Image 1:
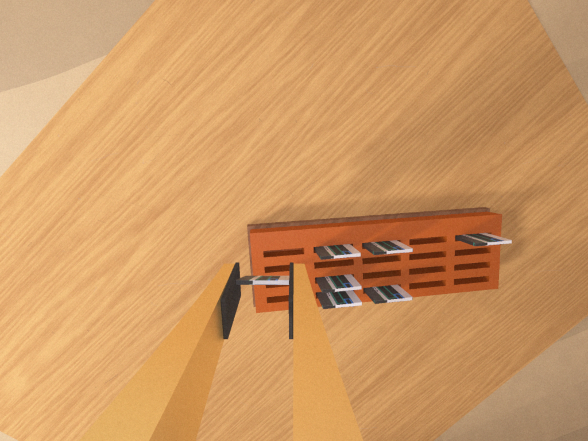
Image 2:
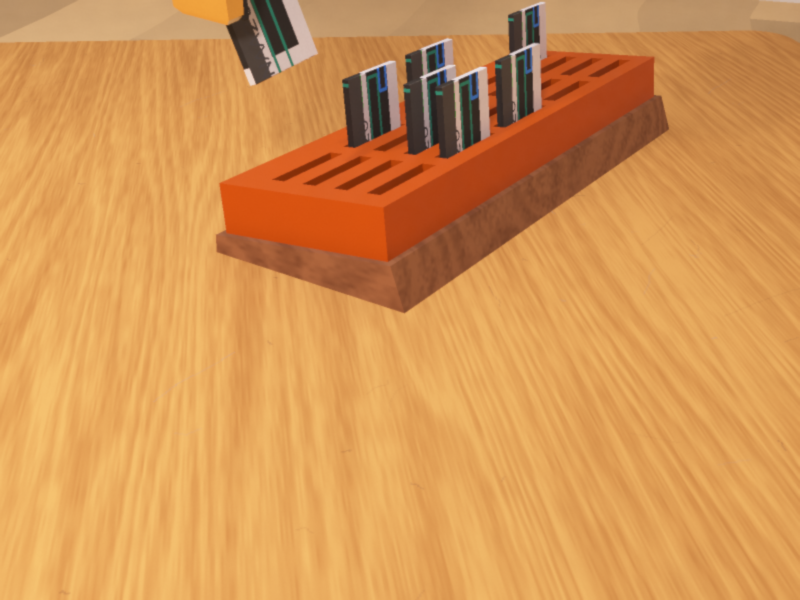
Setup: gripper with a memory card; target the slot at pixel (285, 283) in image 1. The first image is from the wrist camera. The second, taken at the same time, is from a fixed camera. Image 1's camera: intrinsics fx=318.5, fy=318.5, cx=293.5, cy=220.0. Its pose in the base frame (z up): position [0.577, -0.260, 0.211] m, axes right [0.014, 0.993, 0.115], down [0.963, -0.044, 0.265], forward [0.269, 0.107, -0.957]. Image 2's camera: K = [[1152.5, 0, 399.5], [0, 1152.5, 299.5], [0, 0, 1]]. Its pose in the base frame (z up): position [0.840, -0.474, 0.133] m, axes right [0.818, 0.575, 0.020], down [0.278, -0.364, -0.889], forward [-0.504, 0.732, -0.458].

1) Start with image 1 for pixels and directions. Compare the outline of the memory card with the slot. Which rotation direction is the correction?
Counterclockwise
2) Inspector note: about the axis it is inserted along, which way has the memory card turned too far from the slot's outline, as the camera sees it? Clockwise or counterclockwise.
clockwise
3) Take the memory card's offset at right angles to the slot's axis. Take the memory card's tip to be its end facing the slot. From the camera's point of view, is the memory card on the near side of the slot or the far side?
The near side.
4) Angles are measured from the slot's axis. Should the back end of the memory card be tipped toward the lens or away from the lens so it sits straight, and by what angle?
Away from the lens, 16°
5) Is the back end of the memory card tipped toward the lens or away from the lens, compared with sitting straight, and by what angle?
Toward the lens, 16°
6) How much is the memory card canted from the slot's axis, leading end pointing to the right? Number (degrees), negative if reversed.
4
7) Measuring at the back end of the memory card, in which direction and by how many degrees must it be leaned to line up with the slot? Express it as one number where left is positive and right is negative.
-4°
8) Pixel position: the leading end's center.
(268, 277)
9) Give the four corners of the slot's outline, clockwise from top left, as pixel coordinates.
(265, 282), (305, 278), (306, 284), (265, 288)
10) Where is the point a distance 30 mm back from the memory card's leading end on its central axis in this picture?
(262, 282)
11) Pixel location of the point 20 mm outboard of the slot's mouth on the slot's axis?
(288, 295)
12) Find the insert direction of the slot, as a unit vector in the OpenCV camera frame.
[-0.11, -0.16, 0.98]
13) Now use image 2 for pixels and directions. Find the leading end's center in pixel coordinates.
(285, 69)
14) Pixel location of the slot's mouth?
(369, 174)
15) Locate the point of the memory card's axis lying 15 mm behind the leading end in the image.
(262, 12)
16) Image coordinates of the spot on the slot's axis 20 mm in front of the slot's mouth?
(363, 99)
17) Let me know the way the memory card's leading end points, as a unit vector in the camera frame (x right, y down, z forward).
[0.34, 0.89, 0.31]
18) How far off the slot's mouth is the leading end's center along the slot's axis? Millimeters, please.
29.3 mm
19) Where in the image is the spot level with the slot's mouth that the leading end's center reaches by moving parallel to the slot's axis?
(297, 180)
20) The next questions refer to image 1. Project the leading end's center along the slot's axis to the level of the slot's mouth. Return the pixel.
(266, 262)
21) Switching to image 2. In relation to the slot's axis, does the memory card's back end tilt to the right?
no
